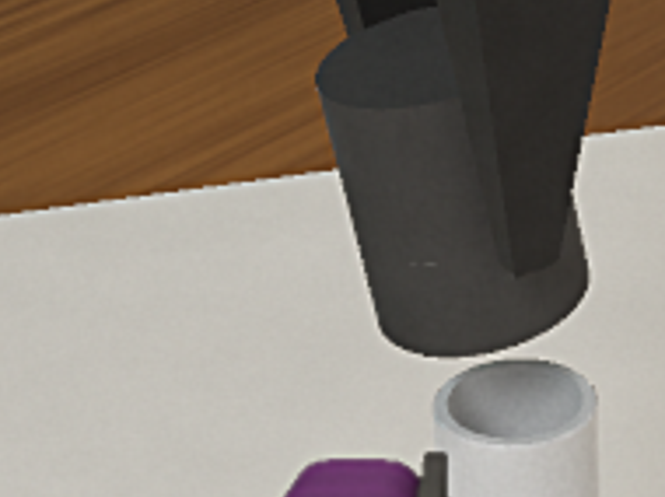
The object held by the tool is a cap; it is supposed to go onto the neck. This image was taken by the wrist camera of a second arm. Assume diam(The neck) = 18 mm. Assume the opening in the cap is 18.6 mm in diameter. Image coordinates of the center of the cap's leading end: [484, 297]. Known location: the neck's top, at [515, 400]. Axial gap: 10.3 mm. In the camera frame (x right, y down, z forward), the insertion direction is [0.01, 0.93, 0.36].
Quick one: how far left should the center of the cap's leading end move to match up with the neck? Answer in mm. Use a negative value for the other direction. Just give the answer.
-2.9

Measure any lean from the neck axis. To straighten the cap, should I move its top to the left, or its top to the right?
Top to the right

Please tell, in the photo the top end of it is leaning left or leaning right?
left

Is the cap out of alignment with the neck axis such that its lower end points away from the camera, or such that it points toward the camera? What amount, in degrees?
away, 1°

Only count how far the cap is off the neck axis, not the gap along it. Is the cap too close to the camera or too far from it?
Too far

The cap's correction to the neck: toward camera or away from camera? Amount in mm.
Toward camera, 4.5 mm.

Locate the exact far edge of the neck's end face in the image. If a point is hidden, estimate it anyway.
[512, 356]

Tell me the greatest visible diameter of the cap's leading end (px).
217 px

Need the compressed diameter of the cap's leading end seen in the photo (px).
110 px

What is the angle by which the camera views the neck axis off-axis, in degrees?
58°

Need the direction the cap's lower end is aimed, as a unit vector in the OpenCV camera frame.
[0.17, 0.91, 0.38]

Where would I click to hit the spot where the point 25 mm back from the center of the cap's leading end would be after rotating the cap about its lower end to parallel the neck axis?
[475, 87]

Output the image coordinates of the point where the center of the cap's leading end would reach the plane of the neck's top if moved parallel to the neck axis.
[487, 379]

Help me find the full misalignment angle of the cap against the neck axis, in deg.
10°
